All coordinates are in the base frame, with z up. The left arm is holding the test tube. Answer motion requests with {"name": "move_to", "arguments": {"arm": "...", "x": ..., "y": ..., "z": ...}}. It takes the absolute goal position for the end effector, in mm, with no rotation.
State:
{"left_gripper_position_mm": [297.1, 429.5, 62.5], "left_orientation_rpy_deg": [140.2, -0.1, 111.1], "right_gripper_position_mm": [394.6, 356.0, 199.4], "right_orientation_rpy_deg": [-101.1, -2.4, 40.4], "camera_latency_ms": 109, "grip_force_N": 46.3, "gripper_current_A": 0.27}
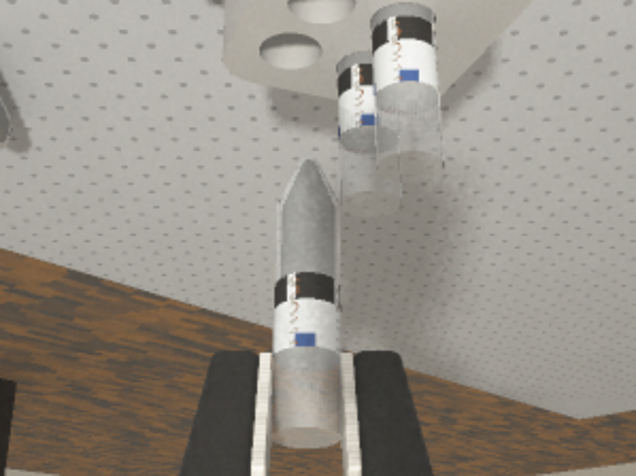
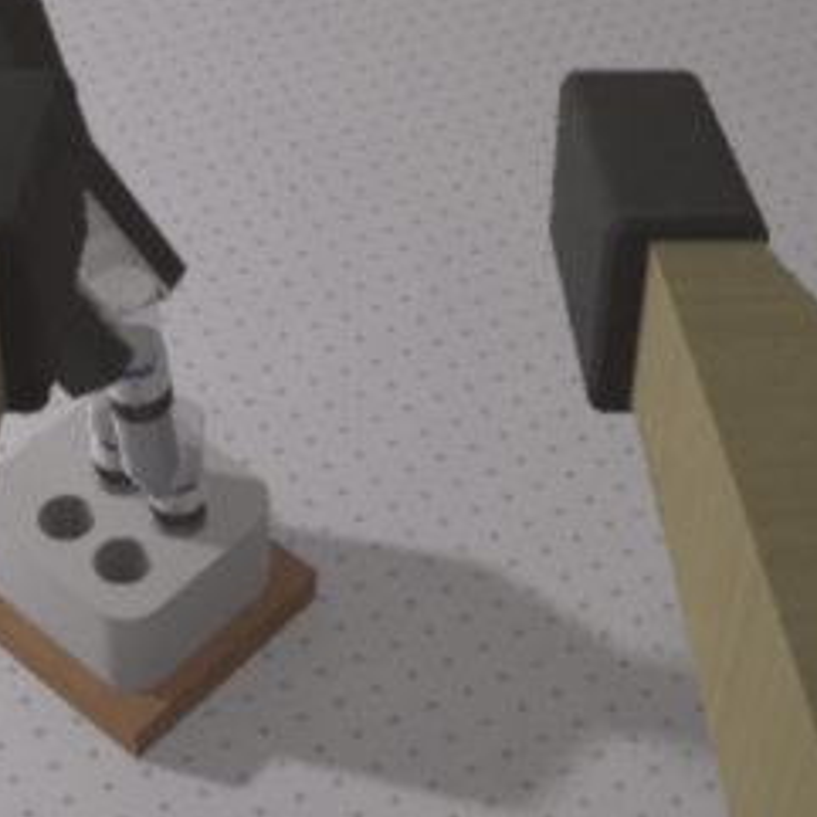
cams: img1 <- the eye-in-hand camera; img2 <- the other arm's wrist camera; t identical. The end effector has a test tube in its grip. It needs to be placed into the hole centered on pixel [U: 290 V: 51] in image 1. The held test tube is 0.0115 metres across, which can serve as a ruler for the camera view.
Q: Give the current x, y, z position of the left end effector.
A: [297.1, 429.5, 62.5]

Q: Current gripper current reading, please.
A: 0.27 A

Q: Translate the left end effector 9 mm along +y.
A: {"name": "move_to", "arguments": {"arm": "left", "x": 297.1, "y": 438.5, "z": 62.5}}
